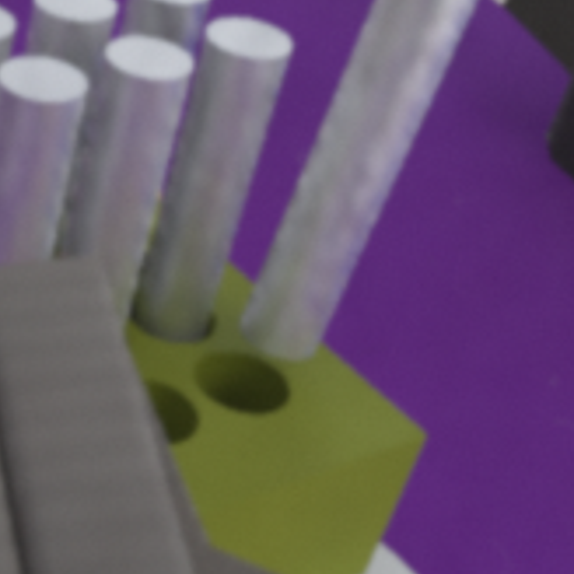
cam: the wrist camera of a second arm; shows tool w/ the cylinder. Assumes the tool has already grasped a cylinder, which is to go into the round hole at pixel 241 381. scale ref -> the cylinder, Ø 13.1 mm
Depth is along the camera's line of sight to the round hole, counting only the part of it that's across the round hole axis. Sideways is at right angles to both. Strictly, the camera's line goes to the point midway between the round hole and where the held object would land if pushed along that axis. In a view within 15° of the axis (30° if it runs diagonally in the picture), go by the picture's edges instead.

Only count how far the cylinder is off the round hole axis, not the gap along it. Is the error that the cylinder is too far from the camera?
Yes
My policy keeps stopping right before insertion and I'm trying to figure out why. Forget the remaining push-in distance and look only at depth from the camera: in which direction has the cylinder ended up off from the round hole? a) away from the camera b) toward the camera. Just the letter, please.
a
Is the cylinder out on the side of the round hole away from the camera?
Yes
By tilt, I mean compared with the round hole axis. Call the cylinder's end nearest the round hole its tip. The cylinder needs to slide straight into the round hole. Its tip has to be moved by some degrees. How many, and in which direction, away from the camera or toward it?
5 degrees, away from the camera.
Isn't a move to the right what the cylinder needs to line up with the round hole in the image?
No
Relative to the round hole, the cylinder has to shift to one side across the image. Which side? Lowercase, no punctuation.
left
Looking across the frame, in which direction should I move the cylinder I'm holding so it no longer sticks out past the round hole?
To the left.
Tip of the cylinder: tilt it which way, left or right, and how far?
4° to the right
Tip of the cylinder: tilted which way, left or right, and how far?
4° to the left
